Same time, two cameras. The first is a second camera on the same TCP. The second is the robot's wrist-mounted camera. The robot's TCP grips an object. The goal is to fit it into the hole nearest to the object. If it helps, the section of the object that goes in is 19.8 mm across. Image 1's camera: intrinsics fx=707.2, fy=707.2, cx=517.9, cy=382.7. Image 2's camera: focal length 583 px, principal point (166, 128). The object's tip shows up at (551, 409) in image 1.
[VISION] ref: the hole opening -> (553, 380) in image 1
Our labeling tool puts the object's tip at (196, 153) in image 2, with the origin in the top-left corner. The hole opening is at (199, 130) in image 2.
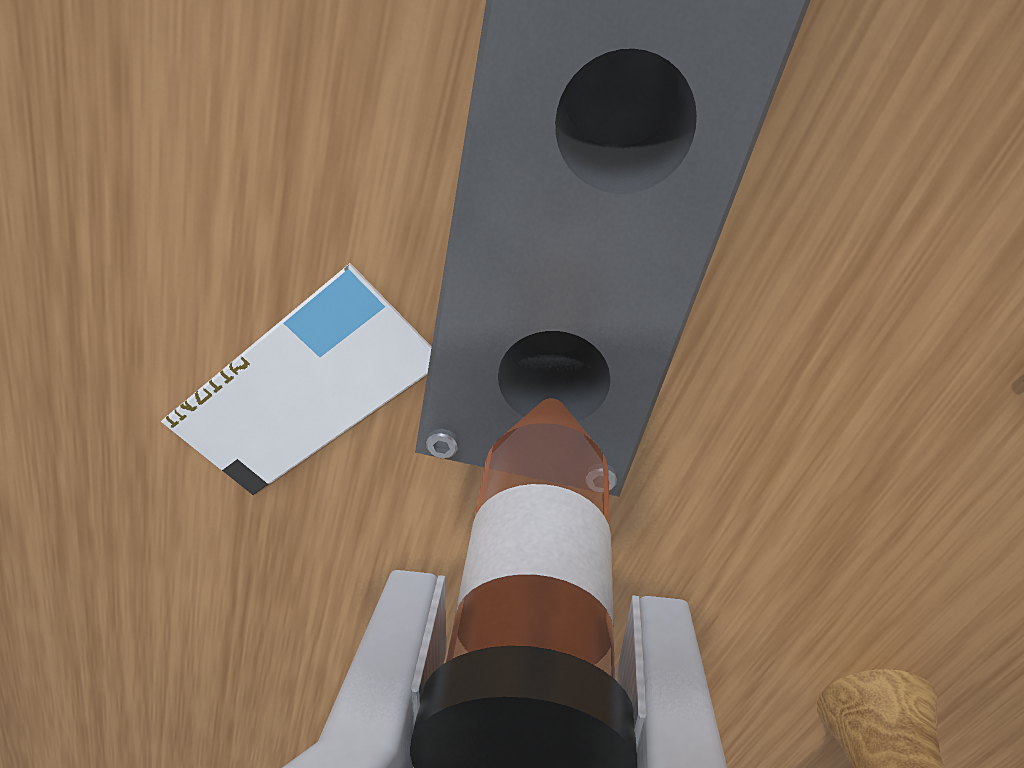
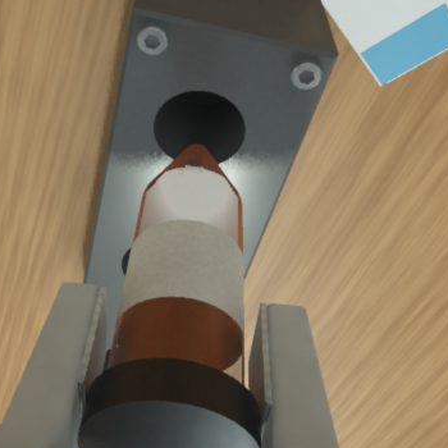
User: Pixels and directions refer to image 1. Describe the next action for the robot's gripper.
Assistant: It's lined up and straight, so slide it straight in.
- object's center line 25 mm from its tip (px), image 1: (543, 504)
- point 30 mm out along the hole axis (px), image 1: (544, 484)
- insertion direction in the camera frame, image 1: [0.09, -0.54, 0.83]
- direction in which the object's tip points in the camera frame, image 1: [0.09, -0.54, 0.84]
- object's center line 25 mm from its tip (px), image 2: (189, 233)
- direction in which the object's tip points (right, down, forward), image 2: [0.10, -0.56, 0.82]
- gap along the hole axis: 0.0094 m
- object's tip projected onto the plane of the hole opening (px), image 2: (198, 129)
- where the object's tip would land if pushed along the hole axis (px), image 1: (553, 381)
